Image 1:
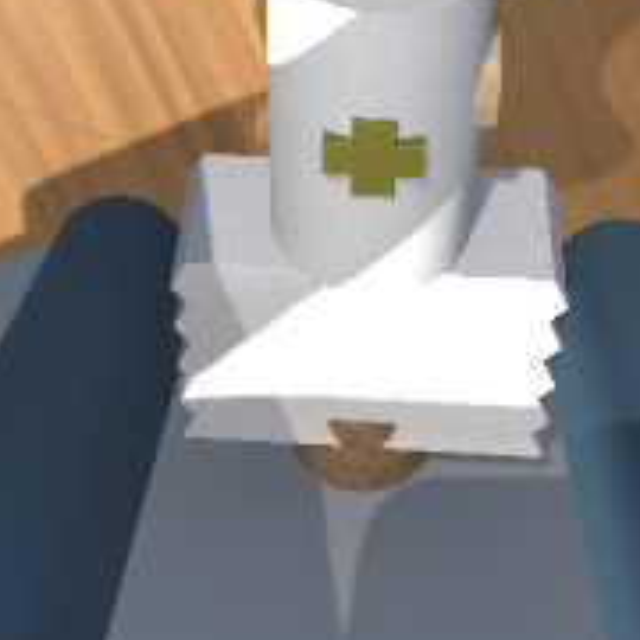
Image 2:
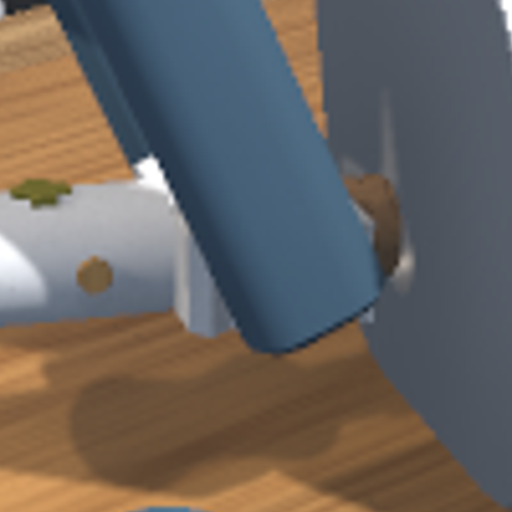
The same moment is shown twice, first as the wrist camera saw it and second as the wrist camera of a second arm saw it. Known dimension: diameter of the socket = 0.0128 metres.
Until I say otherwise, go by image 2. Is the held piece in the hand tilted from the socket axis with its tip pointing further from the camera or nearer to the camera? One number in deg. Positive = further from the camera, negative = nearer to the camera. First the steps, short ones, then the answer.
If it were straight, the held piece would be seen about 74° from end-on
It's seen about 72° from end-on
Its back end leans 74 - 72 = 2° nearer to the camera, so its tip points further from the camera
Final answer: +2
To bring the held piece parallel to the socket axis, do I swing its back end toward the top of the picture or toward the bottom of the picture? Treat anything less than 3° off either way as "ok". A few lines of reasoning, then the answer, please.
Tip at [386, 225]
30 mm back along its center line: [144, 246]
If it were straight, that would be at [146, 270]
The difference has a component of 24.1 px toward the top of the picture
At about 8.52 px/mm, that's 24.1 / 8.52 = 2.8 mm
Its back end leans asin(2.8 / 30) = 5° that way, so its tip points toward the bottom of the picture
Final answer: Down
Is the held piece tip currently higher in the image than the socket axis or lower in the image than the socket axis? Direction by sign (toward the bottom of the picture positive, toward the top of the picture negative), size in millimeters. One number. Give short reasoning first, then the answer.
Tip at [386, 225], socket at [393, 237]
Gap along the axis ≈ 0.8 mm
Pushed straight in, it lands at [391, 224]
Its miss has a component of 13.2 px toward the top of the picture
Scale that way ≈ 8.27 px/mm
Offset = 13.2 / 8.27 = 1.6 mm
Final answer: -1.6
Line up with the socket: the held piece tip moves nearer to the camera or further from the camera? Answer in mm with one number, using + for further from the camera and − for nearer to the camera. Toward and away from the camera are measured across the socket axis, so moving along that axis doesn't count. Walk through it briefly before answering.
Image 2: tip at [386, 225], socket at [393, 237]
Image 1: tip at [361, 430], socket at [361, 420]
Let g be the gap along the axis, d the offset away from image 2's camera, and s the offset downward in image 2
s ≈ -1.6 mm
In image 2 it looks 0.6 mm out along the axis: 0.96 g + 0.28 d = 0.6
In image 1 it looks 0.1 mm across the axis (right is positive): 0.92 d - 0.38 s = 0.1
Solving: g = 0.8 mm, d = -0.6 mm
Final answer: +0.6
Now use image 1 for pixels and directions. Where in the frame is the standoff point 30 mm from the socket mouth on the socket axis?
[370, 161]
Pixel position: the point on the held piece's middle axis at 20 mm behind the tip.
[367, 282]
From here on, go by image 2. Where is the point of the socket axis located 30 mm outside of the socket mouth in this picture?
[154, 283]
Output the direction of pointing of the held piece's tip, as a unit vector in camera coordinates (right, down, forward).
[0.96, -0.06, 0.27]
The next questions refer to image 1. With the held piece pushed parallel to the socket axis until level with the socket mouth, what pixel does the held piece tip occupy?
[361, 435]
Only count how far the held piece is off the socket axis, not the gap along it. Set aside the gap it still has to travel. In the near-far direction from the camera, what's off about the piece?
It's too near the camera.
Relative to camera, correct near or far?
Far
